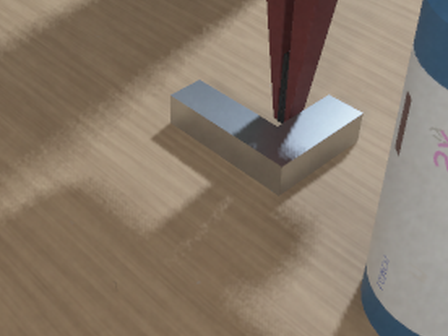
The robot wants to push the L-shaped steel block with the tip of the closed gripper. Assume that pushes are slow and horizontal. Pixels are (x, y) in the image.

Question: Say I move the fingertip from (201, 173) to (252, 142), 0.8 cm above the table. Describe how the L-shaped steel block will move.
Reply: It slides along with almost no turn.
